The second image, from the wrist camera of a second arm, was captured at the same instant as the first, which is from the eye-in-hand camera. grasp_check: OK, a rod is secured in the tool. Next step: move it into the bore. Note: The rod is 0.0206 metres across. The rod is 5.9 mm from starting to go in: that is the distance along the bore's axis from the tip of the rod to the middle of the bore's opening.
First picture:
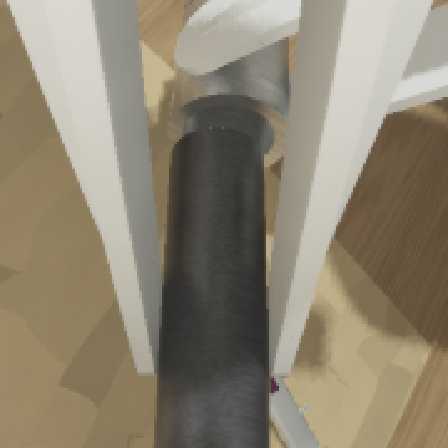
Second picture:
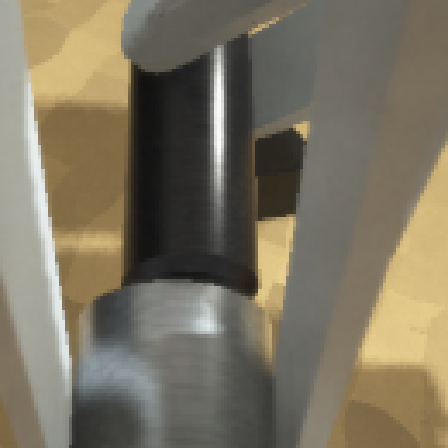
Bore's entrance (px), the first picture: [228, 136]
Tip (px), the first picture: [217, 152]
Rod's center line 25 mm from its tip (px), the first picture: [215, 244]
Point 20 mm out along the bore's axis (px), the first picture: [224, 206]
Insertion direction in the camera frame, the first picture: [0.07, -0.90, 0.42]
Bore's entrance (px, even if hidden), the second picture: [174, 330]
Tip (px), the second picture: [190, 298]
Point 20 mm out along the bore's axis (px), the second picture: [176, 215]
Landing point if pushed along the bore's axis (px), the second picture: [190, 334]
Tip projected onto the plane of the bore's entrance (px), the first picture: [218, 133]
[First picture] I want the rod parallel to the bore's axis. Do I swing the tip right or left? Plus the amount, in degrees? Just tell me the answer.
2.3° right
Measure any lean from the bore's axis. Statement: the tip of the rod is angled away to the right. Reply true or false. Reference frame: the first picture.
false
